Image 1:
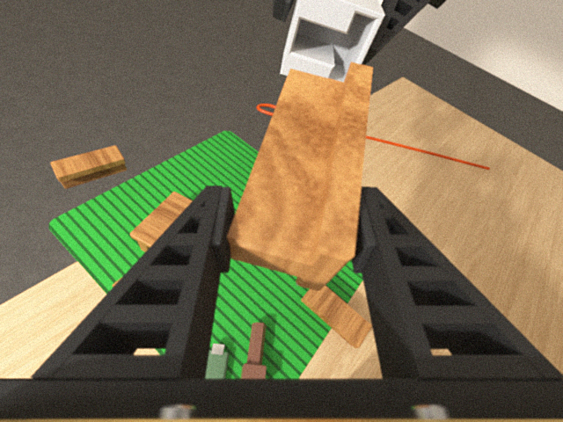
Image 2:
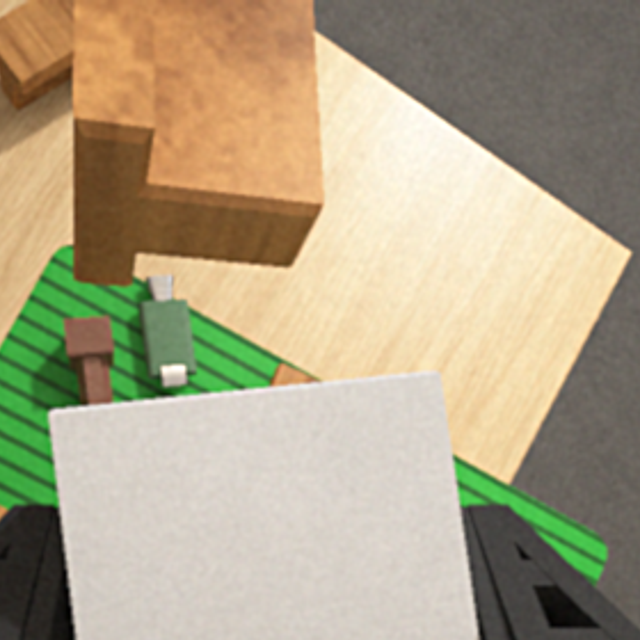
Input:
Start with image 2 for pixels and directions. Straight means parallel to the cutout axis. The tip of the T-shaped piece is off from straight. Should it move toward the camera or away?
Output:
away

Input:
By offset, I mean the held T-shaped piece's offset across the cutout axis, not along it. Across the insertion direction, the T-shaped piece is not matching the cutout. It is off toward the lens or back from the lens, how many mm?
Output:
Back from the lens, 7 mm.

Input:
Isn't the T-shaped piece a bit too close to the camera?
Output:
No

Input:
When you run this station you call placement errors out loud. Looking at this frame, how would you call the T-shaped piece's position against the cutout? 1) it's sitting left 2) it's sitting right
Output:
1

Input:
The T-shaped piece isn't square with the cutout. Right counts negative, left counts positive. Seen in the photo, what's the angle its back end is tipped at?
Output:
-6°

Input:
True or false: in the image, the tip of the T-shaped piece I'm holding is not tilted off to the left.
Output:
False
